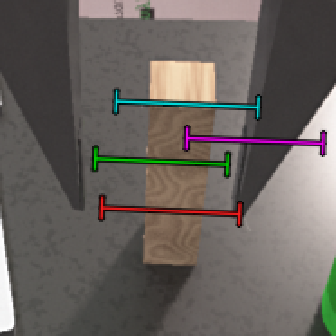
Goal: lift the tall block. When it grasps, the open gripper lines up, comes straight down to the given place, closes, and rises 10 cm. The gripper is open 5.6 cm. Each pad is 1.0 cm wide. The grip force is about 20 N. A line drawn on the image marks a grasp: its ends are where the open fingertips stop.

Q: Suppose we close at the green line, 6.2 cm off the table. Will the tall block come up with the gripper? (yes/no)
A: yes
